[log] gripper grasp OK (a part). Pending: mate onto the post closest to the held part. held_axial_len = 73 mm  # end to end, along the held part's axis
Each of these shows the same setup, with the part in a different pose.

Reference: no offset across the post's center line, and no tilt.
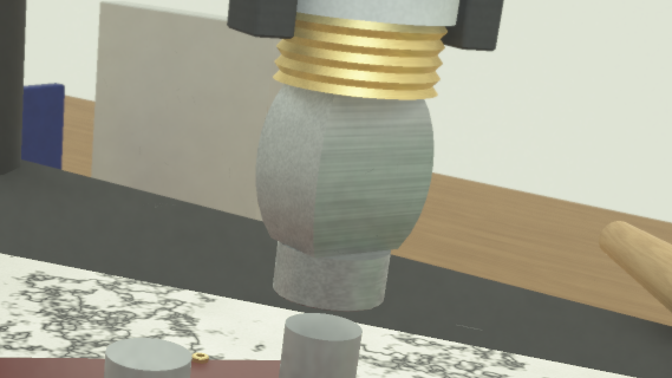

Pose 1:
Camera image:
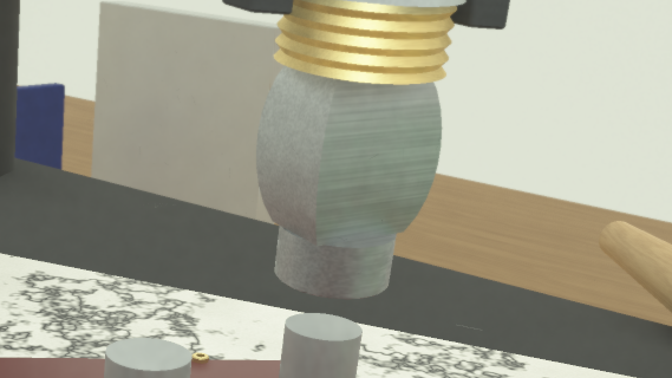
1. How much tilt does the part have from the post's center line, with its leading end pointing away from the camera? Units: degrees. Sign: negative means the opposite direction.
5
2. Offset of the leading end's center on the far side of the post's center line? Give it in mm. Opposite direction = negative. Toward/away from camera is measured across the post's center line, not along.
-4.7
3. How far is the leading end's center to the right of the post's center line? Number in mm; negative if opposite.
0.2
